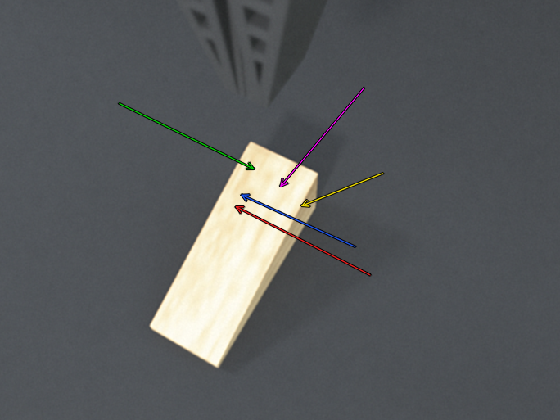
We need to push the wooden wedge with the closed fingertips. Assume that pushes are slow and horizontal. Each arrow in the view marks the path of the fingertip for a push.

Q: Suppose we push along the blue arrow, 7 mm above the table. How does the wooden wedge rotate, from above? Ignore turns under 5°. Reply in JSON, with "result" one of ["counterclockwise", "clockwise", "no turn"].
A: {"result": "counterclockwise"}
